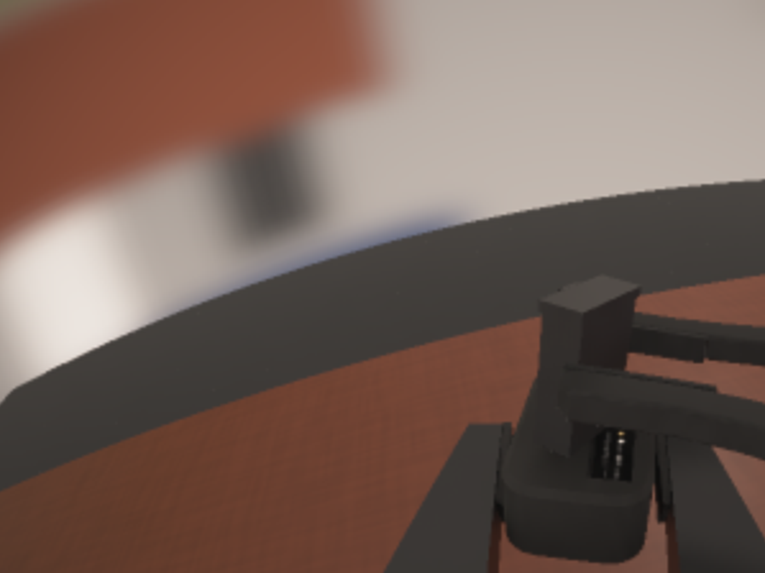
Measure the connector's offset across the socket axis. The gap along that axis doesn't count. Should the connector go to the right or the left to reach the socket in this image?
The right
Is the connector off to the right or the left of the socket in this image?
The left
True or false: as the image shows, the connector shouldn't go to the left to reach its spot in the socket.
True
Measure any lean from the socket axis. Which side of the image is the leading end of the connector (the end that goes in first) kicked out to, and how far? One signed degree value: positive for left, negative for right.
3°
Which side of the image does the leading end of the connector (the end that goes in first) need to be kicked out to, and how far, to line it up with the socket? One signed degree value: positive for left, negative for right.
-3°
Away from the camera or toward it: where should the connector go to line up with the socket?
Toward it
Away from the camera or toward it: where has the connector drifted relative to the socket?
Away from it
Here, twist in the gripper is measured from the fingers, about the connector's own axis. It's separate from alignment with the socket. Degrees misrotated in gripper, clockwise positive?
+25°
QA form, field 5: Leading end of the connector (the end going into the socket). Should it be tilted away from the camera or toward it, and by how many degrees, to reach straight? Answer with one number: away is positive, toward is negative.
4°
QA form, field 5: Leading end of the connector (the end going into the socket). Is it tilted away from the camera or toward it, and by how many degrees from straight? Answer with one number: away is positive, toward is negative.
-4°
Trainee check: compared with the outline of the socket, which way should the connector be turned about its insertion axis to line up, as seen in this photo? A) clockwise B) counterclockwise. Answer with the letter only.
B
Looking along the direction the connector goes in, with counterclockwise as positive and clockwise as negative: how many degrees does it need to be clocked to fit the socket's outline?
25°
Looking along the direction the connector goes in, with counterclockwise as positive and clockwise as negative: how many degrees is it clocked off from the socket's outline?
-25°
